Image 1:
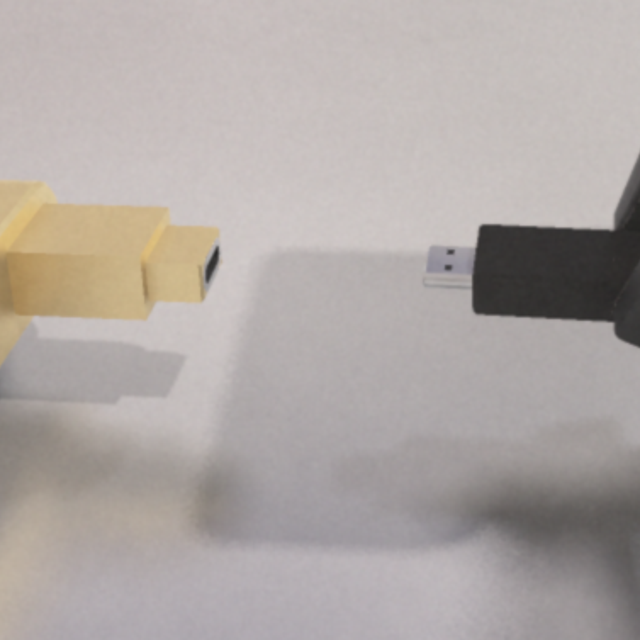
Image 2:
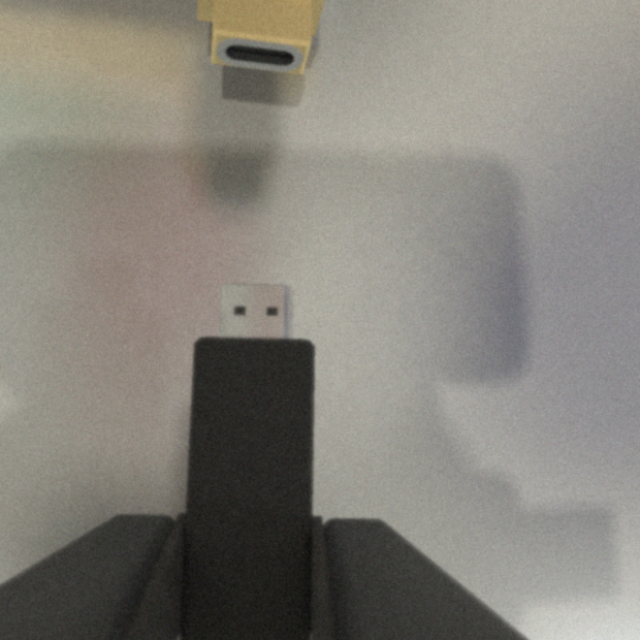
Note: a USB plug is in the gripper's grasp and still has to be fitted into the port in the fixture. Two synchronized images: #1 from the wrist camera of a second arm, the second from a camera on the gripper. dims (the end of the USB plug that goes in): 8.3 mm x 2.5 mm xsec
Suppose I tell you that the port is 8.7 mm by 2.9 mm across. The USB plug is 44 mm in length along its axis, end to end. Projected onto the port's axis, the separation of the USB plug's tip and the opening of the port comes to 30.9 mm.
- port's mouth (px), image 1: (212, 264)
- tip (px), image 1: (426, 265)
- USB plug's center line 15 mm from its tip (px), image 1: (533, 271)
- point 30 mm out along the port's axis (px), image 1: (419, 271)
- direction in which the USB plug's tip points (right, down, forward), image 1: [-0.99, -0.04, 0.14]
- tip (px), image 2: (257, 286)
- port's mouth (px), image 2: (260, 55)
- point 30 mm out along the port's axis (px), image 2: (254, 281)
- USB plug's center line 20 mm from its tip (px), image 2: (252, 460)
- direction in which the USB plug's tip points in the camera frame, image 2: [0.02, -0.98, 0.19]
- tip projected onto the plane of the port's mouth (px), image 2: (263, 51)
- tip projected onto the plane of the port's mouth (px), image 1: (212, 258)
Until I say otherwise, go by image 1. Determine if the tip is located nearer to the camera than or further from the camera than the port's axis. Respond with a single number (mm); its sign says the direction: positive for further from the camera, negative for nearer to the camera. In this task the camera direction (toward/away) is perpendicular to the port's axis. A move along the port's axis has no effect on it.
-0.1
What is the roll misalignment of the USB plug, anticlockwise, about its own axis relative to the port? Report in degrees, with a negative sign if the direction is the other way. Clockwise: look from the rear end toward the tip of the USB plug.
+9
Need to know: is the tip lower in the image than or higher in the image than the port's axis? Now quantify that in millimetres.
0.8 mm higher
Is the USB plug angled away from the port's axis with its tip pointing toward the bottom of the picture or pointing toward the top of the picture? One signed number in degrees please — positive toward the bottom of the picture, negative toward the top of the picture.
-1
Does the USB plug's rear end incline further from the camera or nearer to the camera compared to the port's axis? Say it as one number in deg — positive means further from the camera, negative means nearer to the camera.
0
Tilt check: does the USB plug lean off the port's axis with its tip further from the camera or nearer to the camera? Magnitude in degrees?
0 degrees
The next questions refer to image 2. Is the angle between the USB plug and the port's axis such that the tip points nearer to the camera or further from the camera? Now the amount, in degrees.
1 degree nearer
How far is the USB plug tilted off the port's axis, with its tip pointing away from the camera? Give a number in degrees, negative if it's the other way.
-1
